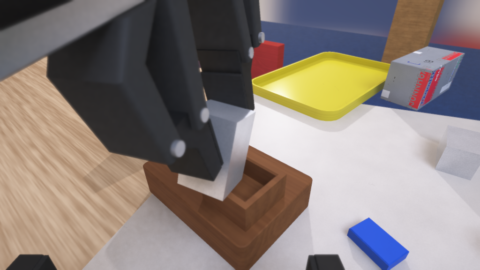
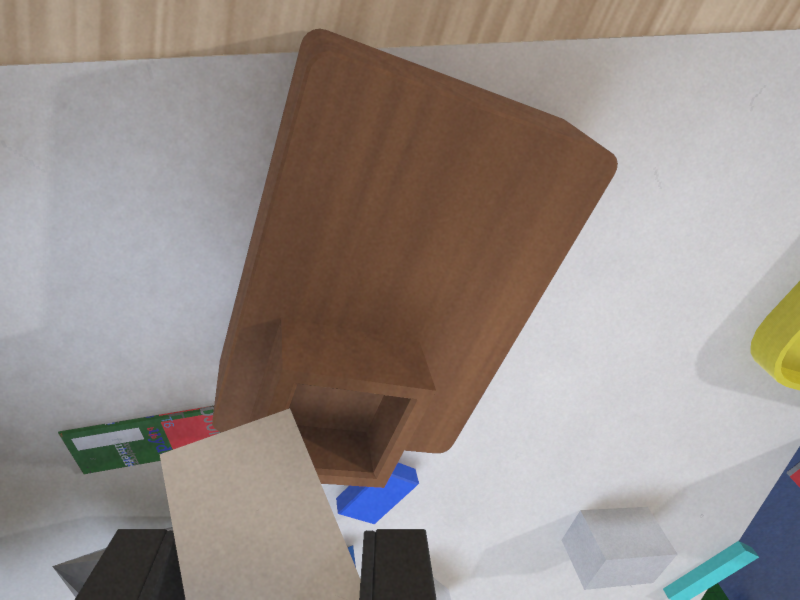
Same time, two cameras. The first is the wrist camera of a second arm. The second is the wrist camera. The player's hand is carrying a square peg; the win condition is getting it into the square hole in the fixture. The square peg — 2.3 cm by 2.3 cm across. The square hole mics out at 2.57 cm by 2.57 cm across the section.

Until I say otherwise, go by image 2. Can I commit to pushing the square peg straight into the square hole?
Not yet. Tilt the square peg's back end 16° left and 5° towards the camera, pivoting on its tip. Turn it 21° clockwise, as seen from its back end. Shift the square peg 20.8 mm right and 6.6 mm away from the camera. Then slide it straight in.

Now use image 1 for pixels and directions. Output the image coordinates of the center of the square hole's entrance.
(243, 175)

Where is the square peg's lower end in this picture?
(211, 181)

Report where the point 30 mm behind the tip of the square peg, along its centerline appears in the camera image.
(220, 122)

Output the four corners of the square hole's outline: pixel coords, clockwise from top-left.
(210, 176), (242, 155), (276, 174), (244, 200)

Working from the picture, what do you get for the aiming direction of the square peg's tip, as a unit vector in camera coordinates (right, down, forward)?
[-0.18, 0.92, 0.35]

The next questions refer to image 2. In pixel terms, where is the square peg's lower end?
(237, 465)

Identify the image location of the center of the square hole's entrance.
(339, 435)

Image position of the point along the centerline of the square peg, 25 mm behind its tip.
(275, 591)

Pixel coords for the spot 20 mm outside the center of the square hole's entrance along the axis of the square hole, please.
(349, 516)

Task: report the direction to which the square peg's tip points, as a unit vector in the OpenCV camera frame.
[-0.45, -0.59, 0.67]

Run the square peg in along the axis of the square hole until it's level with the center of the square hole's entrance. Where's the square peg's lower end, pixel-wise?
(240, 423)

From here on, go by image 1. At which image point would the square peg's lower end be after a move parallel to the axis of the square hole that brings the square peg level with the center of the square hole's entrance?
(213, 196)
